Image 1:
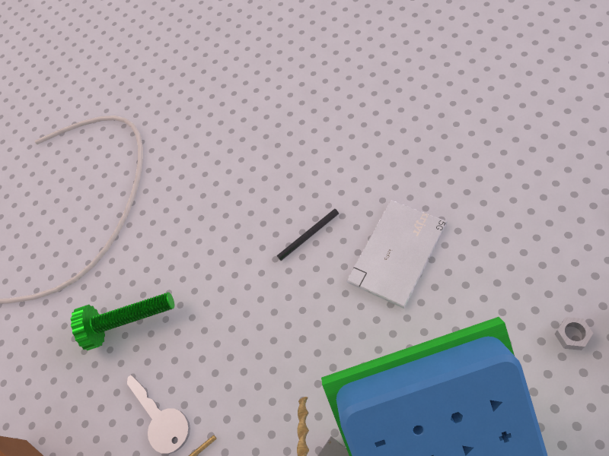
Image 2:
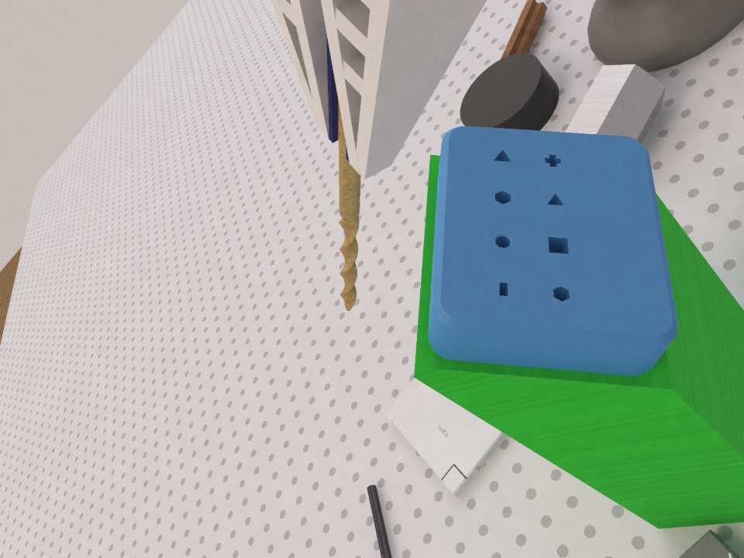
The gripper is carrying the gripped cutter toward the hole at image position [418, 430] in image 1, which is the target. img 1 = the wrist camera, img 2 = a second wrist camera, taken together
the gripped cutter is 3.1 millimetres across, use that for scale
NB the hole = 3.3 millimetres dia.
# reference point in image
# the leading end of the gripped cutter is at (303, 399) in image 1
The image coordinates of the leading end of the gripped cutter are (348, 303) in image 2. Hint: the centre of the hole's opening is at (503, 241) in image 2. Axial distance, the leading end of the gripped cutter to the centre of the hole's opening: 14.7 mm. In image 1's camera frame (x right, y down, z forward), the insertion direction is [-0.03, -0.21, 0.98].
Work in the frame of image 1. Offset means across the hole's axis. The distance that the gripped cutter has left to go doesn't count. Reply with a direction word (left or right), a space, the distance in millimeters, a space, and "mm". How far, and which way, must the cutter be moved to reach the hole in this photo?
right 31 mm
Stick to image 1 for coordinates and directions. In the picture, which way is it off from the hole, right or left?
left
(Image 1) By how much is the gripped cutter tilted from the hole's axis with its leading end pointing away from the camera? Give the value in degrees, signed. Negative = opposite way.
-3
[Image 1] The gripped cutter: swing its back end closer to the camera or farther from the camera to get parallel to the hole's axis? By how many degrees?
Closer, 3 degrees
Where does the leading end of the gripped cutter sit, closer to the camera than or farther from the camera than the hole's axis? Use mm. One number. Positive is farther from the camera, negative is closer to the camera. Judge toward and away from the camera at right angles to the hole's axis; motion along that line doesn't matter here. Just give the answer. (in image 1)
-28
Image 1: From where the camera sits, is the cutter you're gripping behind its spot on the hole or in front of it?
In front
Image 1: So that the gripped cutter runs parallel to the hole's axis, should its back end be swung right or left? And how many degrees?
Right, 3 degrees
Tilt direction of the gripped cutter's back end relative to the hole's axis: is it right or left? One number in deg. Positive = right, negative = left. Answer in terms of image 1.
-3
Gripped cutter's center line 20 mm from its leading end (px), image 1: (303, 445)
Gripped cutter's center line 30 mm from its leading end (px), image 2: (349, 209)
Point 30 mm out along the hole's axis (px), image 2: (527, 145)
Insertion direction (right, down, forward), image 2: [0.01, 0.55, 0.83]
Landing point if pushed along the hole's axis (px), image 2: (350, 341)
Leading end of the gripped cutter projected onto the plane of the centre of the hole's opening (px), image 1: (301, 375)
